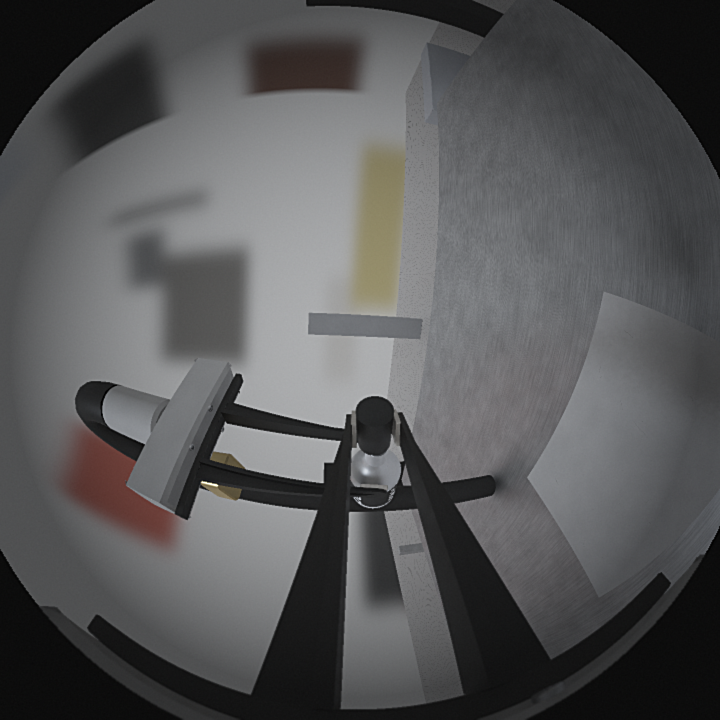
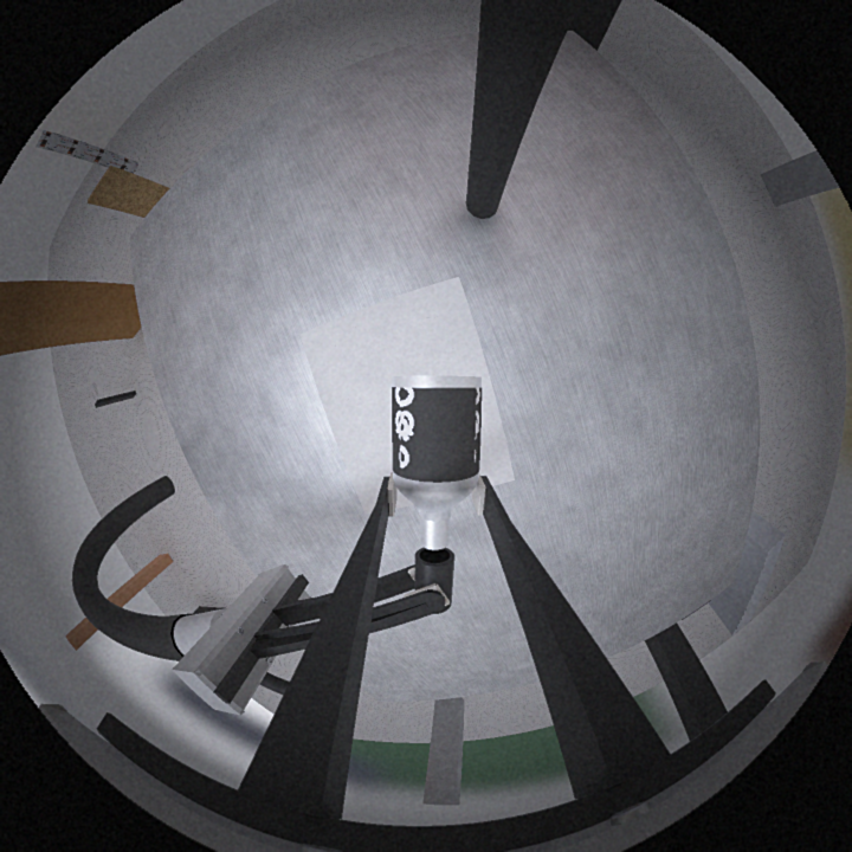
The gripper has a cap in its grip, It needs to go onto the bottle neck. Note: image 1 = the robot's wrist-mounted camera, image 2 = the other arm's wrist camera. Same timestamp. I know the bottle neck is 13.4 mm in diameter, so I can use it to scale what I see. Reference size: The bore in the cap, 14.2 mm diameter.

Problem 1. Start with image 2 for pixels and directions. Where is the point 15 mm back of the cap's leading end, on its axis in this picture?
(433, 580)

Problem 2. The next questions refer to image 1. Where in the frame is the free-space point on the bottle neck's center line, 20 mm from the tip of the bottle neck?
(377, 428)

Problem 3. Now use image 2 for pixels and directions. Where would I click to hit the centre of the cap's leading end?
(434, 555)

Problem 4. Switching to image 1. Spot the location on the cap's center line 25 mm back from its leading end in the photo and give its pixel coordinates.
(374, 416)

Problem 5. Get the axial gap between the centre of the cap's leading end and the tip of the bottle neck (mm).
6 mm

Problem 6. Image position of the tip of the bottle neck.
(376, 446)

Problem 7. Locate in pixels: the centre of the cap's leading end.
(374, 441)

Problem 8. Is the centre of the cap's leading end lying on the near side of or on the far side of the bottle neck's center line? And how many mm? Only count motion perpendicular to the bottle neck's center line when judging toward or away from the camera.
0 mm

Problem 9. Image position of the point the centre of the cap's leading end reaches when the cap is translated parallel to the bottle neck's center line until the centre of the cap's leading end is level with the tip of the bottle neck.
(373, 446)

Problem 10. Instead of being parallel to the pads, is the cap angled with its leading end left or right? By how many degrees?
right, 1 degree

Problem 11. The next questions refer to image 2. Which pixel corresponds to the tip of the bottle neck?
(434, 542)

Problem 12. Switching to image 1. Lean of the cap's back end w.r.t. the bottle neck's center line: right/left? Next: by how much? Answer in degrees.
left, 1 degree

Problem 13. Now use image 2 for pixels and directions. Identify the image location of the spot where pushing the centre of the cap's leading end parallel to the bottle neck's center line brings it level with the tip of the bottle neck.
(435, 544)
